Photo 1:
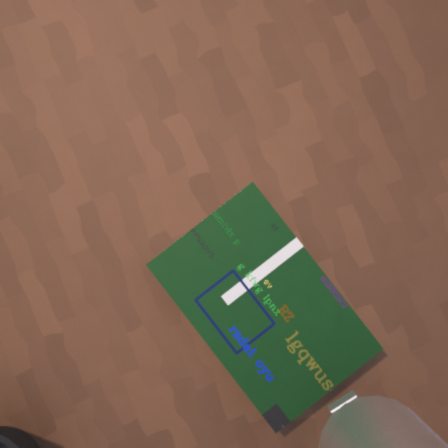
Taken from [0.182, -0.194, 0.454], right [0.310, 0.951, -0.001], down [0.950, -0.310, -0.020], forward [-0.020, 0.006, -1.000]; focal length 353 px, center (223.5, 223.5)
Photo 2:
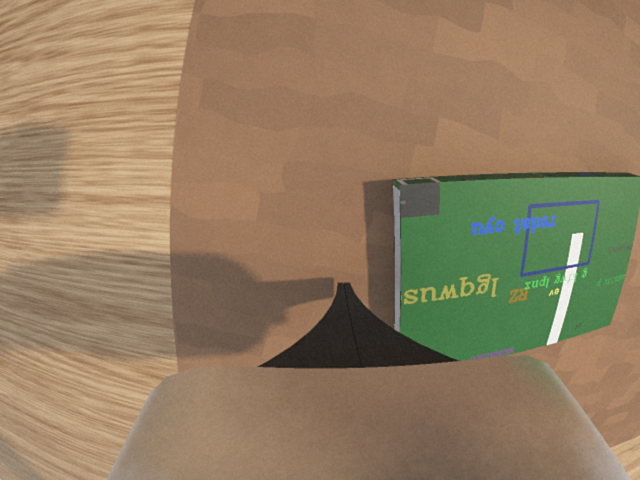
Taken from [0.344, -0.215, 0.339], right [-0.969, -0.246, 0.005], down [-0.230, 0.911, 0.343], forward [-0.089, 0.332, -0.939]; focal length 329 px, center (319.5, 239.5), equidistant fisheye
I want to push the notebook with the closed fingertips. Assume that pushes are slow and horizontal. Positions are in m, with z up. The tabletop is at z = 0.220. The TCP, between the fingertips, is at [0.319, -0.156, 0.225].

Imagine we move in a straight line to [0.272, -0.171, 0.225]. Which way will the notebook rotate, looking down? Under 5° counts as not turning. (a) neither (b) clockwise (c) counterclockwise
a
